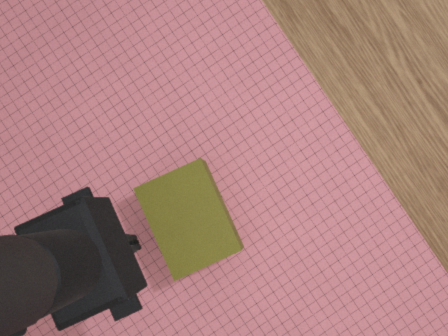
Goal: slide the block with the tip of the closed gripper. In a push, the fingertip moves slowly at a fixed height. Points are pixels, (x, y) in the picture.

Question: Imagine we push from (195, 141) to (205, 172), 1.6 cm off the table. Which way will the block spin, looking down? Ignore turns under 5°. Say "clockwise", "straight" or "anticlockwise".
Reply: clockwise
